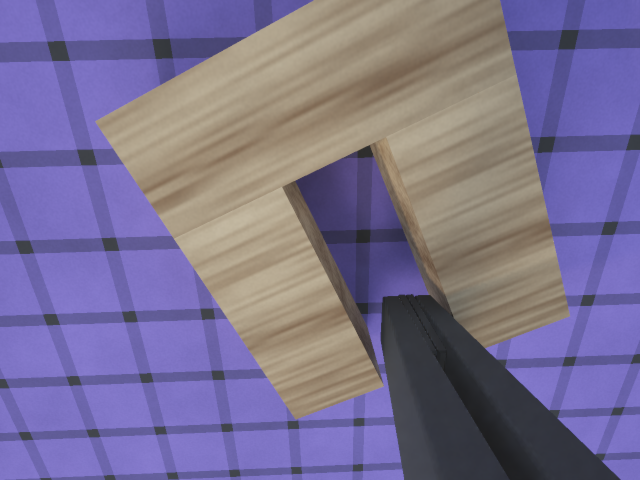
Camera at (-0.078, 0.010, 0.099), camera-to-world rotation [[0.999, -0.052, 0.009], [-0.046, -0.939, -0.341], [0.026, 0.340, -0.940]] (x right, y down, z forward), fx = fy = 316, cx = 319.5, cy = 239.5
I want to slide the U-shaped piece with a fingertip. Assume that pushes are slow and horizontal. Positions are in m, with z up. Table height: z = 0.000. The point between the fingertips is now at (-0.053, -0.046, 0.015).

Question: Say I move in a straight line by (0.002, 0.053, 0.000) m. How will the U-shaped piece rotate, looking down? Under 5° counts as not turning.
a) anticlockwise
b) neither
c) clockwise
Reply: a

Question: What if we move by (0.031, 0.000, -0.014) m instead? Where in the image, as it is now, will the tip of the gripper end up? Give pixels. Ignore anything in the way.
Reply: (480, 288)

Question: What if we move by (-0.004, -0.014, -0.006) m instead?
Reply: (385, 341)

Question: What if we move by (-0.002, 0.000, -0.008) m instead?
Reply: (390, 302)

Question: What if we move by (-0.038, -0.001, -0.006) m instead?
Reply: (282, 312)
